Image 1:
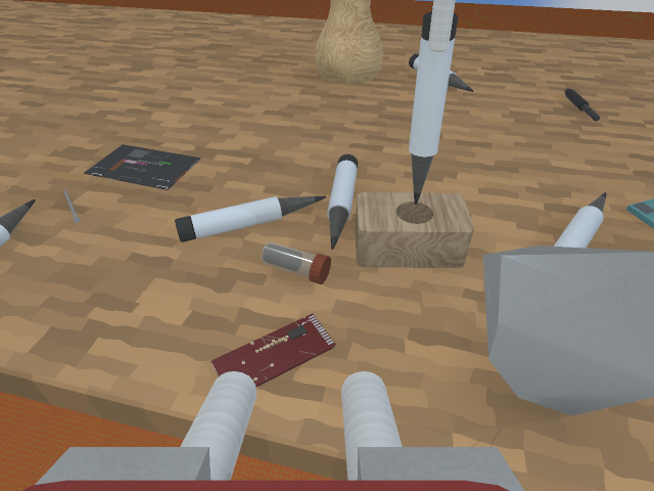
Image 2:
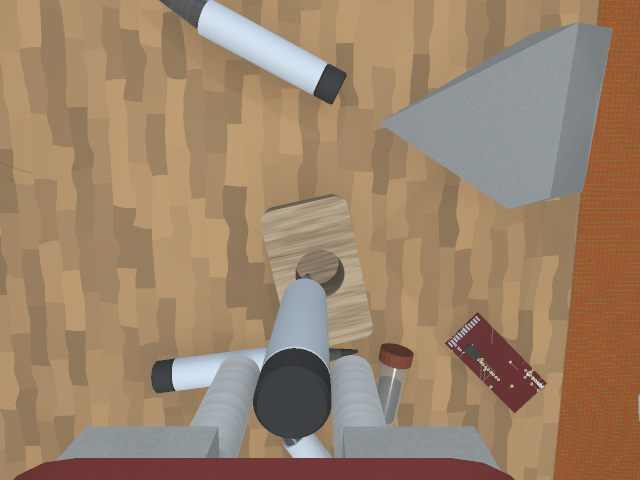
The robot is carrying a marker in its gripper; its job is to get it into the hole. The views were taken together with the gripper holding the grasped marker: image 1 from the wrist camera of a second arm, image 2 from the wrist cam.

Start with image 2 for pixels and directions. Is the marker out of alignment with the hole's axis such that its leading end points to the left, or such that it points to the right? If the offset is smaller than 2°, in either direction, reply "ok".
Right

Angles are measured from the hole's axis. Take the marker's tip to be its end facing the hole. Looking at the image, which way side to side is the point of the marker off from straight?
Right

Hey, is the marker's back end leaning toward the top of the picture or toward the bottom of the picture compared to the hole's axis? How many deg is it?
1° down
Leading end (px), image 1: [415, 203]
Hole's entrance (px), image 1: [414, 212]
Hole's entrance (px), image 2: [320, 274]
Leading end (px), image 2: [307, 275]
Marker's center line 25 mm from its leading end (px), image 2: [305, 290]
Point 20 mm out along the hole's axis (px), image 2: [322, 284]
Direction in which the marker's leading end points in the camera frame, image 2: [0.00, -0.17, 0.99]
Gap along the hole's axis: 2.5 mm
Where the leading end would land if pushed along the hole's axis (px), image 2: [307, 274]
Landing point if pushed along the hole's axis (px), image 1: [415, 206]

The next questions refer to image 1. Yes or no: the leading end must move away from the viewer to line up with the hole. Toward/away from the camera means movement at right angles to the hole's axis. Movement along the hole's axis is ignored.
No

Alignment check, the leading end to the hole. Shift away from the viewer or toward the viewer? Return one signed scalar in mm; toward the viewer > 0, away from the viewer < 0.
6.3
